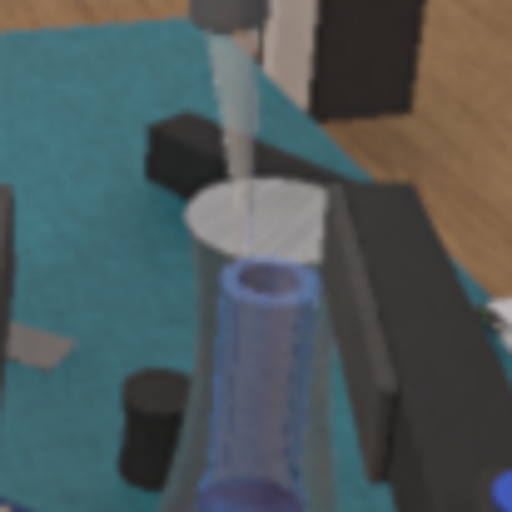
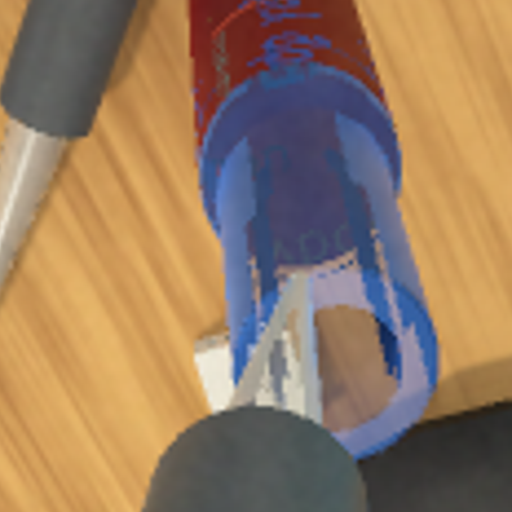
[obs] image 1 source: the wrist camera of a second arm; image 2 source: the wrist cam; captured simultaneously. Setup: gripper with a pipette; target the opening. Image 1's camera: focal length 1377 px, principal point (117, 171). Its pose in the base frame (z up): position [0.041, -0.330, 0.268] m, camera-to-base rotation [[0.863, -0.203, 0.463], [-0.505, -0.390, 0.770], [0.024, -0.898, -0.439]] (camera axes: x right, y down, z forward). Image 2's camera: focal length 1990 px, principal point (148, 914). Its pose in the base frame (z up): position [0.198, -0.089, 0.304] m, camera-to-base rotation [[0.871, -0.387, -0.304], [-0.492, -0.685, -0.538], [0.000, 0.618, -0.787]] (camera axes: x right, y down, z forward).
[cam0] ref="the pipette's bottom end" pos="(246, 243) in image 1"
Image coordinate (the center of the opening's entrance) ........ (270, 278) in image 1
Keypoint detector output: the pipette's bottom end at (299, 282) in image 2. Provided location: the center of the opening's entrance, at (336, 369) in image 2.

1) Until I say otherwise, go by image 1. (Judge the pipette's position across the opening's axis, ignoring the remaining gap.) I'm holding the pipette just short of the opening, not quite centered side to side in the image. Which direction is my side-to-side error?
Leftward.
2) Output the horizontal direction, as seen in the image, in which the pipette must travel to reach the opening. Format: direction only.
right
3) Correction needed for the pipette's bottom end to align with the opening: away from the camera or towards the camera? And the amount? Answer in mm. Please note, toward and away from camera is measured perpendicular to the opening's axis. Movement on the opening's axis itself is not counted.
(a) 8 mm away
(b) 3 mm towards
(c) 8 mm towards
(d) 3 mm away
c
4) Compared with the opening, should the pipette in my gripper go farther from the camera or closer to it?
It should go closer to the camera.
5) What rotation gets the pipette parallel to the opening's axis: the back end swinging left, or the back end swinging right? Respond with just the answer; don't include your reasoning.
right
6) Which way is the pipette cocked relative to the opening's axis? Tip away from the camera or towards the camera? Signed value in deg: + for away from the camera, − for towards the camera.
-1
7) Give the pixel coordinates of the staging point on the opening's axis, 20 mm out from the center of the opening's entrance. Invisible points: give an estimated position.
(278, 181)
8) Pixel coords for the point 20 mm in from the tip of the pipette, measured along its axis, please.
(239, 146)
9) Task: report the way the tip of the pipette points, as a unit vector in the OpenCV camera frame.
[0.10, 0.91, 0.41]
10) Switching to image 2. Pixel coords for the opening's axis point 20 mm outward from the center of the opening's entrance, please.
(355, 472)
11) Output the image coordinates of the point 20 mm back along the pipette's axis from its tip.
(282, 371)
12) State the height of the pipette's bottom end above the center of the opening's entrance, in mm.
3
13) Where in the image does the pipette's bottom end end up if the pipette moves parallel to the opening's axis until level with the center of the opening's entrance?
(297, 271)
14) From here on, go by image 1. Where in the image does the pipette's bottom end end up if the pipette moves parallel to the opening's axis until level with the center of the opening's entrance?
(245, 255)
